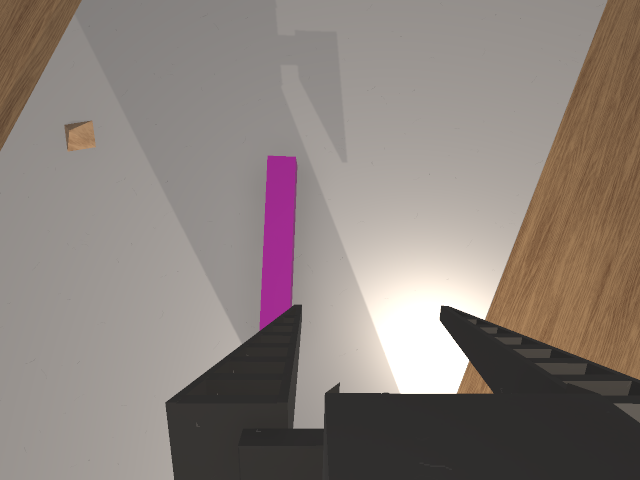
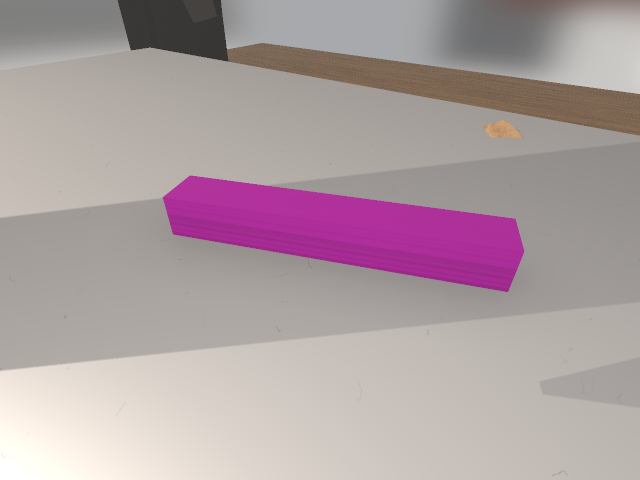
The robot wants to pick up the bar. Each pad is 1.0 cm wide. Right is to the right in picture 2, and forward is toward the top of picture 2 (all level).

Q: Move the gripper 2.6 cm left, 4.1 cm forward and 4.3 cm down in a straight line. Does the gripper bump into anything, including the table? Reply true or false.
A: false
